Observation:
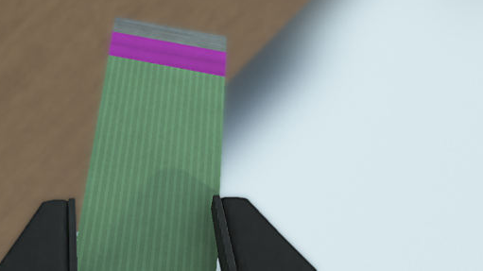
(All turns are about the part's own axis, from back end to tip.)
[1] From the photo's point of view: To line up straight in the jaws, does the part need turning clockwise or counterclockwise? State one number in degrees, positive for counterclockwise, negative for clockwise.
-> 5.8

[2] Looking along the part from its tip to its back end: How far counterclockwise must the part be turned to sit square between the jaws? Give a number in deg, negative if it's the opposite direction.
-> -5.8

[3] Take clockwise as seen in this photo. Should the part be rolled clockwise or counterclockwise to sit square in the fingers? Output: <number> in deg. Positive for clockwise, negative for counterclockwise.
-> -5.8
